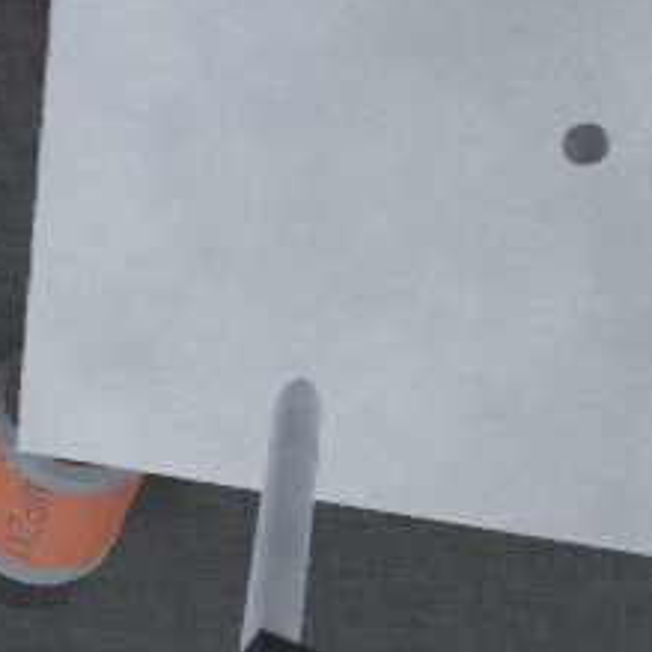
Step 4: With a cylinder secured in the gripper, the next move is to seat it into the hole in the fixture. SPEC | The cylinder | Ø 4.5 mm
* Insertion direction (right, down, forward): [0.00, -0.66, 0.75]
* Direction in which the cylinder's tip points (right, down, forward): [0.00, -0.63, 0.78]
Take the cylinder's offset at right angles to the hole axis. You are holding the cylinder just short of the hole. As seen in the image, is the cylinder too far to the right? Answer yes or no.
No
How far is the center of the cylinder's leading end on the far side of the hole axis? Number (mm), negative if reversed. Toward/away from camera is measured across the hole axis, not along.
8.4
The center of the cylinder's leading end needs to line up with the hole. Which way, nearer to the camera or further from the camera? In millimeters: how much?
Nearer, 8.4 mm
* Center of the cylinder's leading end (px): [300, 389]
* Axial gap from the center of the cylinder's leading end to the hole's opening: 30.3 mm
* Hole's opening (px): [586, 144]
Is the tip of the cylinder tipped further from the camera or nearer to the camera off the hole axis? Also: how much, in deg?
Further, 2.0°
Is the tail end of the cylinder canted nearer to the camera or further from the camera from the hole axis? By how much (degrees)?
Nearer, 2.0°
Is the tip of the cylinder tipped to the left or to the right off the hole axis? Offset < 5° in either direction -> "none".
none
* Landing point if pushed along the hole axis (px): [319, 213]
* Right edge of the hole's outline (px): [610, 144]
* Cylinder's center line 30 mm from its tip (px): [274, 611]
